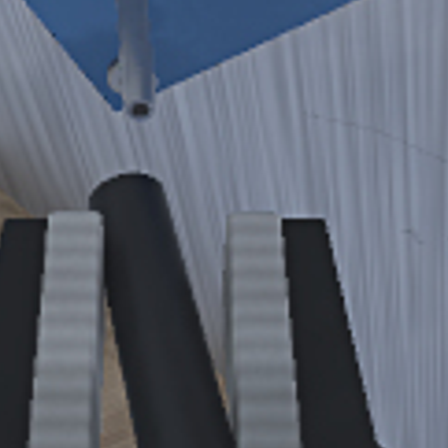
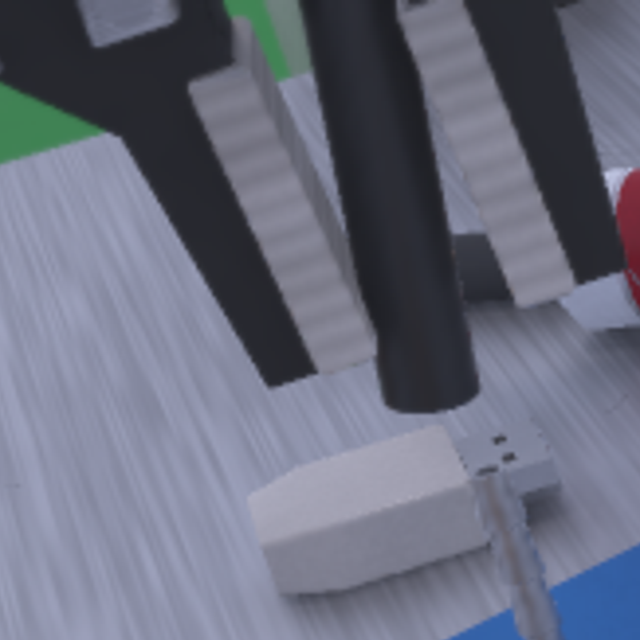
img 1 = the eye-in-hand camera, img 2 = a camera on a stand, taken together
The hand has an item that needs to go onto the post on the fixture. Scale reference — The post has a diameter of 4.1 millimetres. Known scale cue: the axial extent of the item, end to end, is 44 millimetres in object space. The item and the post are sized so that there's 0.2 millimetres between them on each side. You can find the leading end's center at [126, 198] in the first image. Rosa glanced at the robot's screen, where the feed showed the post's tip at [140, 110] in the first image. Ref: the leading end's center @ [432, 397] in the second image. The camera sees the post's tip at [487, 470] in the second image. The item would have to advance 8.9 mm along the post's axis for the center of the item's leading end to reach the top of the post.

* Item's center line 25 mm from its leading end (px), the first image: [175, 403]
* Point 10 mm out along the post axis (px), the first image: [145, 176]
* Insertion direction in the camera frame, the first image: [-0.07, -0.68, 0.73]
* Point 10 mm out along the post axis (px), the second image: [450, 362]
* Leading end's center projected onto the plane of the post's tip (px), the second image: [465, 494]
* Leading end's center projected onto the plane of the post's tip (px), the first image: [123, 140]

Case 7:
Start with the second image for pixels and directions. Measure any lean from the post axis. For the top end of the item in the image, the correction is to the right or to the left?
left

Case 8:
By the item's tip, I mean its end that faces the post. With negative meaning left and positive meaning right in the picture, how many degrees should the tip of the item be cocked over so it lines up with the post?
7.3°

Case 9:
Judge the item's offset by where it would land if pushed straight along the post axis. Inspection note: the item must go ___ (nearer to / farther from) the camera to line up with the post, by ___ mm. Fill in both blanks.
Farther from, 4 mm

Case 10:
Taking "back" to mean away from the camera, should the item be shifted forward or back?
back

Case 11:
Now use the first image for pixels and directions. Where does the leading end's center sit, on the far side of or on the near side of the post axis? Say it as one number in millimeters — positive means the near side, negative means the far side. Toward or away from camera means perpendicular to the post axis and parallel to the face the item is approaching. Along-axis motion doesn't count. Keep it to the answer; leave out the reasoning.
-4
